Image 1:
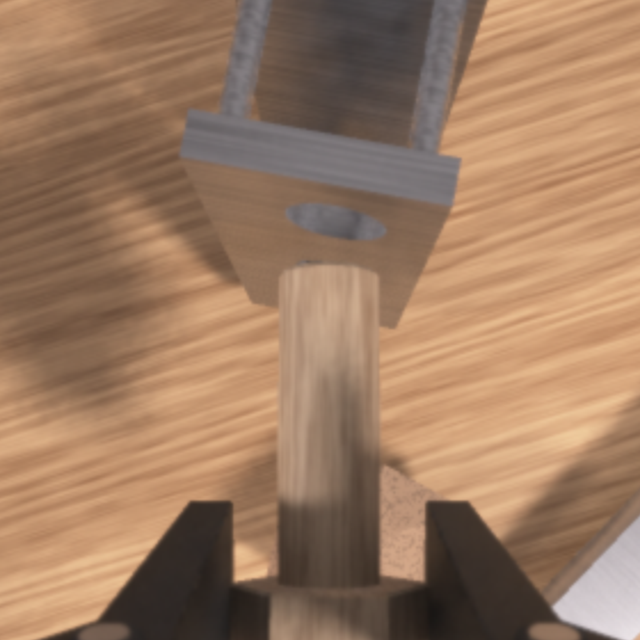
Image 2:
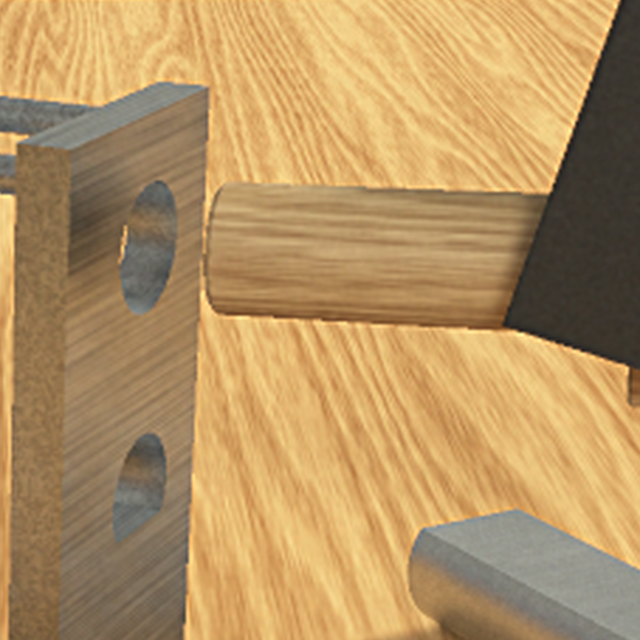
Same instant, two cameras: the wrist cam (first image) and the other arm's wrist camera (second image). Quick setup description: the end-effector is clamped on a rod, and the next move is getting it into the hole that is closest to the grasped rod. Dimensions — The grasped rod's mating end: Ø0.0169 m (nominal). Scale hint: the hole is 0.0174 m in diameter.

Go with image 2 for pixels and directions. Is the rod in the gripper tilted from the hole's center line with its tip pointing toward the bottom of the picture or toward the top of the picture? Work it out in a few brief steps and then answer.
Tip at x=217, y=248
30 mm back along its center line: x=459, y=259
If it were straight, that would be at x=448, y=279
The difference has a component of 21.8 px toward the top of the picture
At about 8.3 px/mm, that's 21.8 / 8.3 = 2.6 mm
Its back end leans asin(2.6 / 30) = 5° that way, so its tip points toward the bottom of the picture
So: Down
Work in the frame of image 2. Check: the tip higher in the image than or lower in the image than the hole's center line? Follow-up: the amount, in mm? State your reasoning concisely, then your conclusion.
Tip at x=217, y=248, hole at x=149, y=247
Gap along the axis ≈ 9.1 mm
Pushed straight in, it lands at x=151, y=239
Its miss has a component of 8.9 px toward the top of the picture
Scale that way ≈ 7.8 px/mm
Offset = 8.9 / 7.8 = 1.1 mm
So: 1.1 mm higher
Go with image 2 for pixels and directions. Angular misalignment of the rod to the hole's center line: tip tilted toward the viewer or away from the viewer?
Toward
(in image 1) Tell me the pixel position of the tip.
x=329, y=274
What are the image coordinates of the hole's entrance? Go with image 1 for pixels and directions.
x=335, y=222
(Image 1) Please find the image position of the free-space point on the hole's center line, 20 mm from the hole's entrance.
x=313, y=338
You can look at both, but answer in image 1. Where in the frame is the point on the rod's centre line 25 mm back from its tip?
x=329, y=422
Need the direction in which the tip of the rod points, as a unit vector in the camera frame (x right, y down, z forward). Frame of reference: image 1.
[0.00, -1.00, 0.08]
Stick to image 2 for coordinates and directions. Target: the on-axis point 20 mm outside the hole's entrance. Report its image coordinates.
x=296, y=268
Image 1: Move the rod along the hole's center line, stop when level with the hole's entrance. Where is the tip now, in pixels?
x=339, y=221
